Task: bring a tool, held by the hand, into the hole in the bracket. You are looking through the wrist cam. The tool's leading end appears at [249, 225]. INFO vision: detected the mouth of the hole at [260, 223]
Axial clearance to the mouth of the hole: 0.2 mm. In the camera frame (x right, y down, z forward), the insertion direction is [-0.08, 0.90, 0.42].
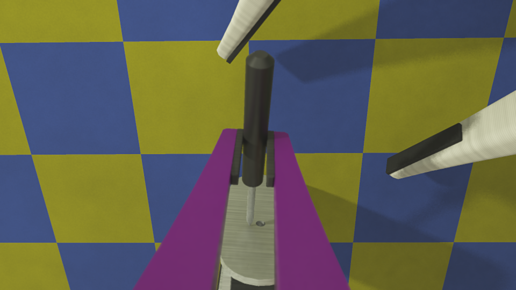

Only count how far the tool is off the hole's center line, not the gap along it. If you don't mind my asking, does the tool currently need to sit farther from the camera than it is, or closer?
farther
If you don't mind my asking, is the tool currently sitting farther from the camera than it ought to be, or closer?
closer
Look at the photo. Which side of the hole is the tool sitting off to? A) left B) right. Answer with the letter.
A
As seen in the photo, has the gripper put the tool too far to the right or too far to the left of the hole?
It has put it too far to the left.
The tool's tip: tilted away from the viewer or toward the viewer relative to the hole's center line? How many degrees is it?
Away, 22°
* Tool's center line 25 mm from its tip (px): [251, 189]
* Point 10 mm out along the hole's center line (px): [262, 203]
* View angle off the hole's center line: 54°
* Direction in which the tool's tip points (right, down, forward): [-0.05, 0.69, 0.72]
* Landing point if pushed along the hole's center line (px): [249, 225]
